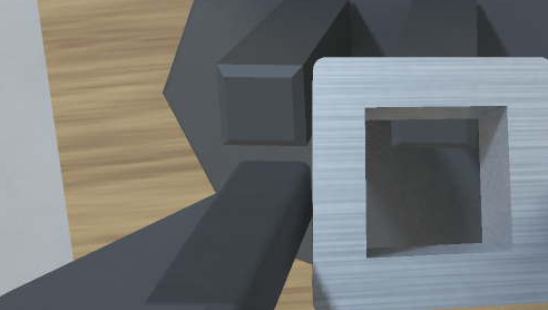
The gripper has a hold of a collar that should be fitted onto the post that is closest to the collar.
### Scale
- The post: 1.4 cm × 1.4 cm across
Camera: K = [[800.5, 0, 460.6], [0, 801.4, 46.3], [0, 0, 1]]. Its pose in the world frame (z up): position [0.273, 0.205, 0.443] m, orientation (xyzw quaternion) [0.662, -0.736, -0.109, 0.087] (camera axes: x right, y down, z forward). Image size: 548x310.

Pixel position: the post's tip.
(433,111)

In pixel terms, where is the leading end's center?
(419,181)

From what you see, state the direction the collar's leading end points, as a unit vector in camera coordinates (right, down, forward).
[-0.19, 0.18, 0.97]

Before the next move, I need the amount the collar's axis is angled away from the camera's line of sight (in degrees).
8 degrees

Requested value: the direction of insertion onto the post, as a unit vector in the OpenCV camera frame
[0.02, -0.28, 0.96]

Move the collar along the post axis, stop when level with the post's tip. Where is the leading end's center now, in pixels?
(434,83)

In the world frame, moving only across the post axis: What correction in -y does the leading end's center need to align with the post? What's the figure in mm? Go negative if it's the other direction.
-1

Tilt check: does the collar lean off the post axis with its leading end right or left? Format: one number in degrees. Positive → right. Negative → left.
-8

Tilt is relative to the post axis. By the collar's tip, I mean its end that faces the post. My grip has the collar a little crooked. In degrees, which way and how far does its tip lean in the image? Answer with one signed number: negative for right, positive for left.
8°

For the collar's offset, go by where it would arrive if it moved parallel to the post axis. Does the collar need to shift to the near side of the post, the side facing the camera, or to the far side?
far

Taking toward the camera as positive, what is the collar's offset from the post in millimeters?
5 mm

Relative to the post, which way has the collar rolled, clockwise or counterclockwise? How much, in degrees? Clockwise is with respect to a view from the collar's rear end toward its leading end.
0 degrees

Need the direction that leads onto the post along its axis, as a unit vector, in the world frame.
[0.00, 0.00, -1.00]

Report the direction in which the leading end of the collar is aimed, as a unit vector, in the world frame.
[-0.41, 0.24, -0.88]

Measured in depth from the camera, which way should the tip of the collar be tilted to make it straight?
Toward the camera

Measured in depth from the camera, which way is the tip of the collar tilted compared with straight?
Away from the camera
